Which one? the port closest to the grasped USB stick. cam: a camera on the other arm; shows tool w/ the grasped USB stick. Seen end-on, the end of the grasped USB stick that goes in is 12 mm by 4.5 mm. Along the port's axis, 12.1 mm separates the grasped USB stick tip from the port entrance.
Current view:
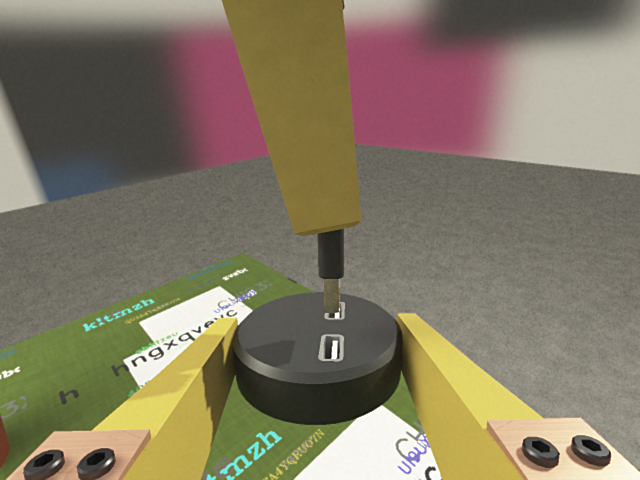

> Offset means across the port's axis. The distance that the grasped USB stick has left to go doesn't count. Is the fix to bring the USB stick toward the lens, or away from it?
Toward the lens, 5.2 mm.

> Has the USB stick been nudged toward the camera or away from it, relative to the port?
Away from it

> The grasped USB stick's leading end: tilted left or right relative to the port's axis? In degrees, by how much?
0°

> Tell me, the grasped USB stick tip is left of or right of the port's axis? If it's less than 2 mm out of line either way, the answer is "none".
none

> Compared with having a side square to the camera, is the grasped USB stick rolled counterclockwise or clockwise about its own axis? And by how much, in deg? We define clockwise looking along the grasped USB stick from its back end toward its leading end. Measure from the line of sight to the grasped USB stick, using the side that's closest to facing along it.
Clockwise, 2°

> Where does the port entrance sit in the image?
[331, 347]

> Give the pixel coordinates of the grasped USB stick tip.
[332, 304]

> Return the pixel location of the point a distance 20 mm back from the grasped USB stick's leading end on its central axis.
[331, 244]

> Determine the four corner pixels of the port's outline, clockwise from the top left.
[324, 336], [340, 336], [339, 359], [321, 358]

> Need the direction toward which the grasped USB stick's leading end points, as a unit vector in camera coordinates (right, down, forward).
[0.02, 0.97, 0.26]

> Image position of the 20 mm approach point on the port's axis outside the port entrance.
[330, 288]

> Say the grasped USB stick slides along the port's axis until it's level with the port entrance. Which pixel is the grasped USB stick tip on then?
[332, 338]

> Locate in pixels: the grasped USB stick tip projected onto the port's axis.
[331, 312]
